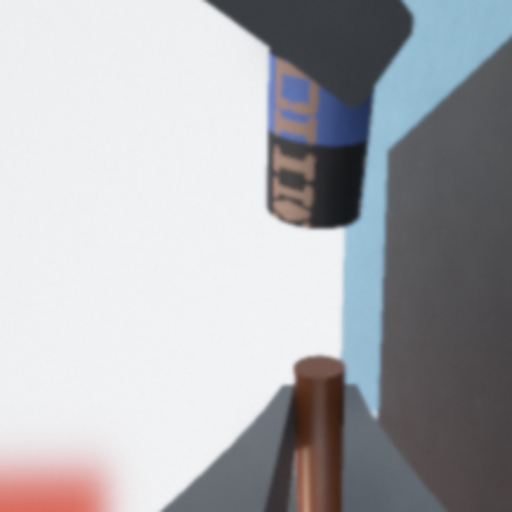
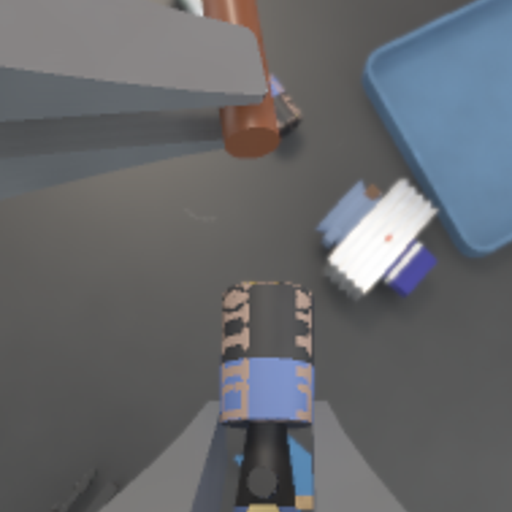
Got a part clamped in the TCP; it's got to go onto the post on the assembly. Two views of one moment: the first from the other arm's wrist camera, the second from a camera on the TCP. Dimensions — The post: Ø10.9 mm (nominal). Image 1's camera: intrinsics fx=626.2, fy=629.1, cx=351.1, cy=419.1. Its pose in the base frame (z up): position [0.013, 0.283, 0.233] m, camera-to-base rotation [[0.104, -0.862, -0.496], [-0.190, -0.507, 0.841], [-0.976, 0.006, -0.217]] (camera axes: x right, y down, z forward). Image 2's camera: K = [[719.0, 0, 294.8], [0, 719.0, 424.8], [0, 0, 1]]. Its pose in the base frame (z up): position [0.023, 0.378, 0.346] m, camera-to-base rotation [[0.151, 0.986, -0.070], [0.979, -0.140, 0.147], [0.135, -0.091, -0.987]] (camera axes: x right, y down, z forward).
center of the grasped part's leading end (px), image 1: [313, 211]
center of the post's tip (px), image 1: [319, 366]
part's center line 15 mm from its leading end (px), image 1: [319, 120]
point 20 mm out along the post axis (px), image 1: [318, 270]
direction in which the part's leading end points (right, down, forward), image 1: [-0.10, 0.77, 0.63]
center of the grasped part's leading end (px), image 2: [268, 295]
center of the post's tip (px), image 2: [252, 143]
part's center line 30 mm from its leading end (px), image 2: [266, 456]
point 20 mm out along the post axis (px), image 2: [268, 239]
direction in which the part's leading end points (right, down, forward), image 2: [0.01, -0.99, 0.13]
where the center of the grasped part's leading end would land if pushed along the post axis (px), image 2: [242, 141]
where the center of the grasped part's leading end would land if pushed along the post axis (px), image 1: [316, 370]
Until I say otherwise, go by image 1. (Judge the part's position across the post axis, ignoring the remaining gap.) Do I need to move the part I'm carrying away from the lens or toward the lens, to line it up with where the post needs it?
I need to move it away from the lens.
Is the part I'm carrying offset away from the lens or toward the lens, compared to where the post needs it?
It's offset toward the lens.
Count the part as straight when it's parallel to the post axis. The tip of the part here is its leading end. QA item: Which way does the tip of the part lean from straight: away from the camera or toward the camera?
The tip leans 9° away from the camera.
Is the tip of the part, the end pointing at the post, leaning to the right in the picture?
No
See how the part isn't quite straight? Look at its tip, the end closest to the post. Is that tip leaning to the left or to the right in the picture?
Left
